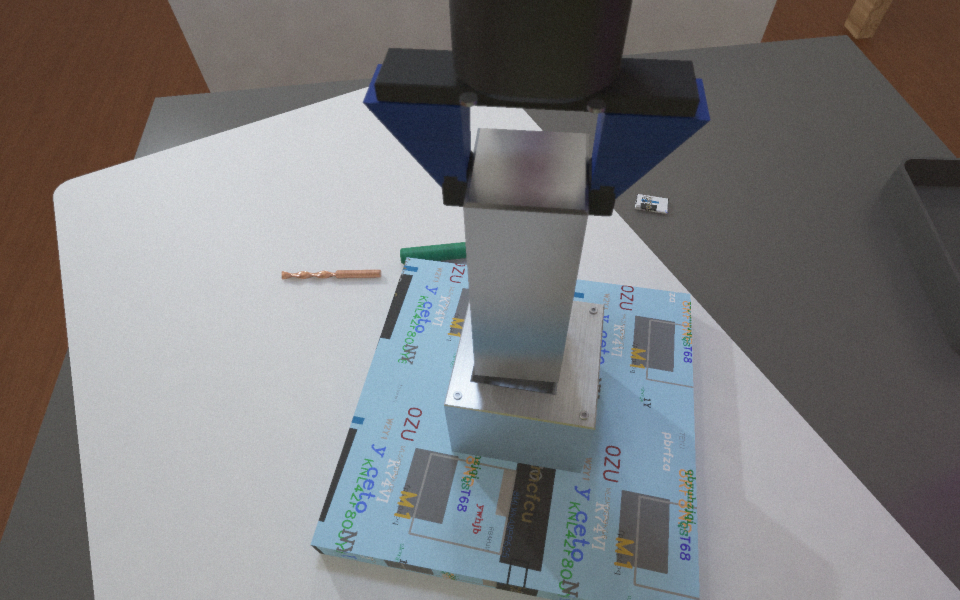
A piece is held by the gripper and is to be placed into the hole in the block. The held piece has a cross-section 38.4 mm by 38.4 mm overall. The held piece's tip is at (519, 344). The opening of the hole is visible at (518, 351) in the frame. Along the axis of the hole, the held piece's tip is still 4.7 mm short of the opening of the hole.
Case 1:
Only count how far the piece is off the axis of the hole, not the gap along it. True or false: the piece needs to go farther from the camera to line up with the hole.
False
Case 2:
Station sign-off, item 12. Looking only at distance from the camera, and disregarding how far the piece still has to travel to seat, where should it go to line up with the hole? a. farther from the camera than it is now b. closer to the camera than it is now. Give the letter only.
b
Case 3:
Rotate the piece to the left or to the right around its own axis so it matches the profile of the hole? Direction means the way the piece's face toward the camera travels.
left
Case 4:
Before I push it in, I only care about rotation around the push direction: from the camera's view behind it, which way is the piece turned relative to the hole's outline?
Counterclockwise
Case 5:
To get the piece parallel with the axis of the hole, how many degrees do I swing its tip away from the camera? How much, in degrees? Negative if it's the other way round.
0.0
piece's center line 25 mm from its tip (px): (521, 315)
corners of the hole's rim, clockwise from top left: (486, 313), (562, 323), (554, 393), (472, 380)
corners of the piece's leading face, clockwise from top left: (486, 310), (558, 316), (555, 381), (477, 374)
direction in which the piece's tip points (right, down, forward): [0.03, 0.58, 0.81]
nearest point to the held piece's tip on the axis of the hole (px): (519, 346)
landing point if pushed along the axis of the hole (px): (519, 349)
